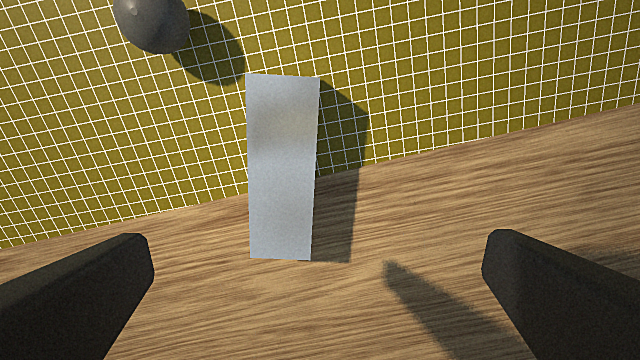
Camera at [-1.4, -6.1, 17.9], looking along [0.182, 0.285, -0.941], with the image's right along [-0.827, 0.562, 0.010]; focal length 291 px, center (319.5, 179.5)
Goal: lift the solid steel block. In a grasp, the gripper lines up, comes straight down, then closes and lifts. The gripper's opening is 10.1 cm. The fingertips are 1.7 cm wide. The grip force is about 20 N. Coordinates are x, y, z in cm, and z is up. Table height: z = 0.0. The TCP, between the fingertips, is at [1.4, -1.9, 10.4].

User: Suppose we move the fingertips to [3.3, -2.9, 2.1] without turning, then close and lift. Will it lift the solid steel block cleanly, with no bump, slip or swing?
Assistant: Yes
